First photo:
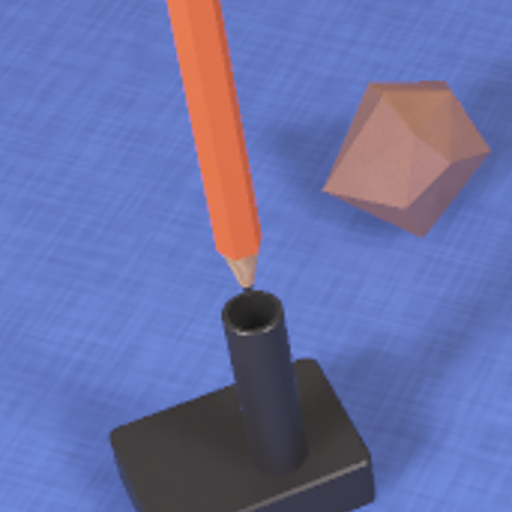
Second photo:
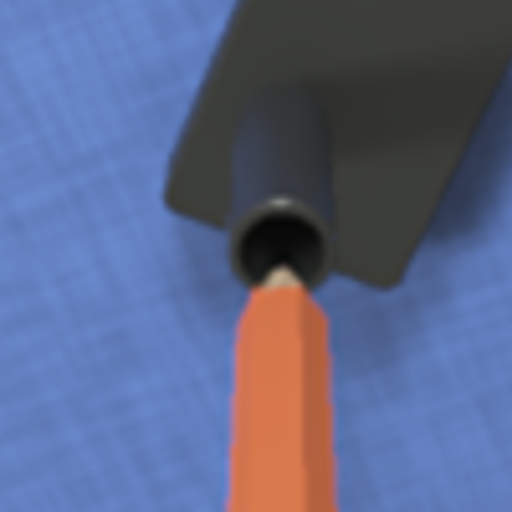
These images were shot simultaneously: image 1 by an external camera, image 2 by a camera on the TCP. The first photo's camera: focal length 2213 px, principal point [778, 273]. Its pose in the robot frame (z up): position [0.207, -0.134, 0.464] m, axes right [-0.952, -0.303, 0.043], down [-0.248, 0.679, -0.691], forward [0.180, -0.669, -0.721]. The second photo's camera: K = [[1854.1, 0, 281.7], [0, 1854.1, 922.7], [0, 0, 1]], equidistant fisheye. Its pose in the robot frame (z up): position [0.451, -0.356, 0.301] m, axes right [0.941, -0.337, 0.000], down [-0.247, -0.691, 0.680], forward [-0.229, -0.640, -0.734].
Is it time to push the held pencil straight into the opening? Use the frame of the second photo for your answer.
Yes. It's lined up and straight, so push it straight in.
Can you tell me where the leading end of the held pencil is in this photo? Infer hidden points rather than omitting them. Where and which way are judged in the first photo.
[249, 294]
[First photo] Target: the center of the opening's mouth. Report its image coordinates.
[252, 311]
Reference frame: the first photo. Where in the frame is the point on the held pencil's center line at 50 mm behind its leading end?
[219, 139]
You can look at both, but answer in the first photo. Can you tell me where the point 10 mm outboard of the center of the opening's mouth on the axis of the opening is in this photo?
[246, 282]
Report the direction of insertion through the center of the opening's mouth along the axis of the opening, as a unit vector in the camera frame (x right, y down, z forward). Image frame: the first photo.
[-0.04, 0.69, 0.72]
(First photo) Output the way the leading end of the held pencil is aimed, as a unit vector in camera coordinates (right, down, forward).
[-0.04, 0.69, 0.72]
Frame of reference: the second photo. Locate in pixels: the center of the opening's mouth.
[282, 252]
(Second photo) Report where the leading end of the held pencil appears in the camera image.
[282, 268]
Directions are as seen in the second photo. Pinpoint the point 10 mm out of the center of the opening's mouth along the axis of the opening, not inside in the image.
[282, 281]
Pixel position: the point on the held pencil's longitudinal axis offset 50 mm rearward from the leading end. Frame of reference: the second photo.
[282, 449]
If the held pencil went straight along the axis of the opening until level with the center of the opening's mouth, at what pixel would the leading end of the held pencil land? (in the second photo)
[282, 252]
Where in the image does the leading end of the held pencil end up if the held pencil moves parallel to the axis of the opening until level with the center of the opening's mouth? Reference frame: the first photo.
[252, 311]
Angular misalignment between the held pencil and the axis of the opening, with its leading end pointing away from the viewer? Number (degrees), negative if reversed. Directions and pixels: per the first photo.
0.0
